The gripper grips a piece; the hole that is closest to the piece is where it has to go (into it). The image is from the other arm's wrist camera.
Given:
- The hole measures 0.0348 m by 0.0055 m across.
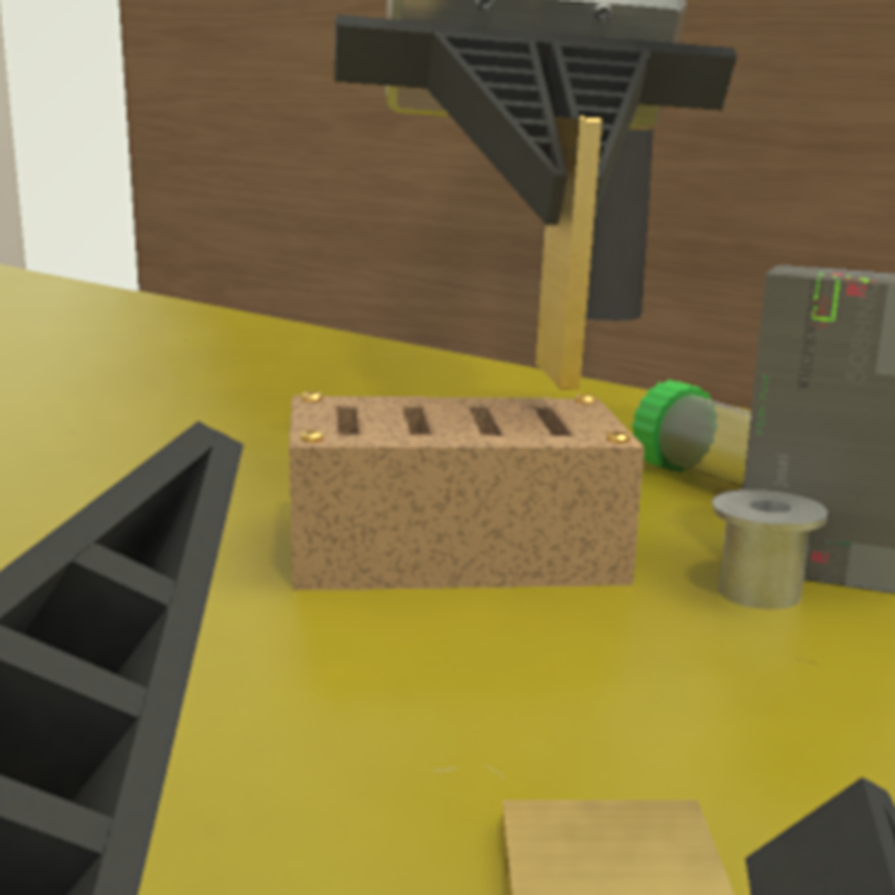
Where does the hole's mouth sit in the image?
[552, 419]
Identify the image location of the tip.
[556, 377]
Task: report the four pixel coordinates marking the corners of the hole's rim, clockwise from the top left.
[532, 405], [551, 405], [574, 435], [553, 435]
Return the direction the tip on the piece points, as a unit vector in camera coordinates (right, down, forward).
[-0.07, 0.93, 0.35]
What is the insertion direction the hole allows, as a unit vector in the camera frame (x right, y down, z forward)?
[-0.04, 0.93, 0.36]
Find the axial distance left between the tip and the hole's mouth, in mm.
11.2 mm
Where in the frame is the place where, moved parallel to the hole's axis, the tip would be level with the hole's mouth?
[554, 417]
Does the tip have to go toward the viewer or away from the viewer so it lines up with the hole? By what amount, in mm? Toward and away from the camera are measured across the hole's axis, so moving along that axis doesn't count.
Hard to tell from this view: probably between 6.0 mm toward and 6.0 mm away. I'd look again from closer, or from another side.
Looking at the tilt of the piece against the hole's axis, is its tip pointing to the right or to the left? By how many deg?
left, 1°
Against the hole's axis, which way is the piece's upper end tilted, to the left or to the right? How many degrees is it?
right, 1°
